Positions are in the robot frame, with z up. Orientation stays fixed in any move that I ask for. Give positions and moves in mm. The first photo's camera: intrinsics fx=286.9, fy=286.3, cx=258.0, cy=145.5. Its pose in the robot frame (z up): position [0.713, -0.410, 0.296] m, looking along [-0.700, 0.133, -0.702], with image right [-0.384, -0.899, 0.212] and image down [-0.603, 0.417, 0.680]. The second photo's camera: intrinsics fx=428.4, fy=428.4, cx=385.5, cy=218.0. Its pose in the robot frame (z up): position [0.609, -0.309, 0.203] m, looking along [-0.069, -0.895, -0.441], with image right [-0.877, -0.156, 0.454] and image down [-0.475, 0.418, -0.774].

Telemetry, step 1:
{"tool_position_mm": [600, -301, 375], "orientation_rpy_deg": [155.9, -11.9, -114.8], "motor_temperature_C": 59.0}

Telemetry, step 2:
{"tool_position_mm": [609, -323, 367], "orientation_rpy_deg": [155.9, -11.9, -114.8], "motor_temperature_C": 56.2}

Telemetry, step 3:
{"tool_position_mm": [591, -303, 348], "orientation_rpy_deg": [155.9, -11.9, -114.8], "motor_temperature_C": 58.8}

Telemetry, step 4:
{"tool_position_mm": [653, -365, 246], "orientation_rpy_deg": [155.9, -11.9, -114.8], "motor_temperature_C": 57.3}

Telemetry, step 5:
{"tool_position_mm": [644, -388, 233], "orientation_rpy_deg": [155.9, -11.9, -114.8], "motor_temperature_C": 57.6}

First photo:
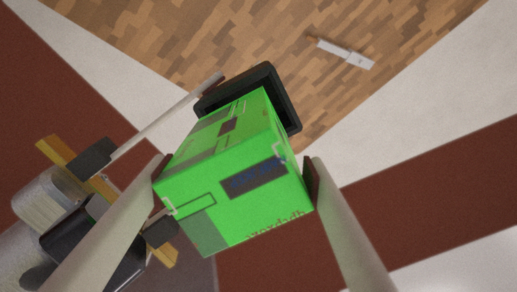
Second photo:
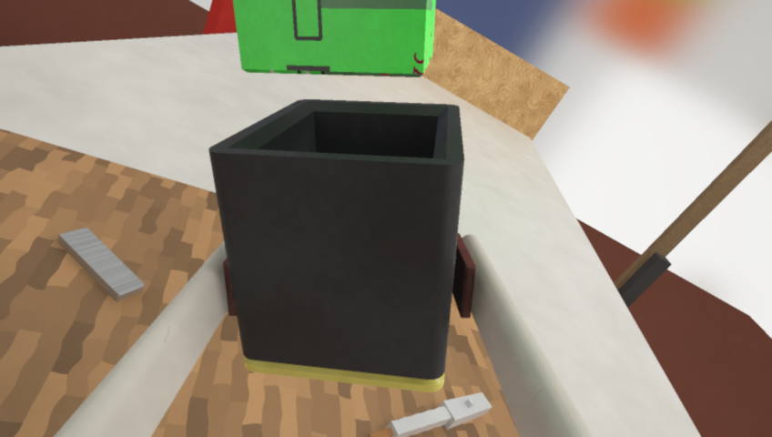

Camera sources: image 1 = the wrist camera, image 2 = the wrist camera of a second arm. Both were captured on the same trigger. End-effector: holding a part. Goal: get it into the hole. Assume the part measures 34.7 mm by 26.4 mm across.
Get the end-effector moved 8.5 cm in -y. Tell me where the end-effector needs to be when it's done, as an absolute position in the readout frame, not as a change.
[644, -473, 233]
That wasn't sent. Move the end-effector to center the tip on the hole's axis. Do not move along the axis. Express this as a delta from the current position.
[0, -3, 0]
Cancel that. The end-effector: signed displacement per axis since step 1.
[44, -87, -142]
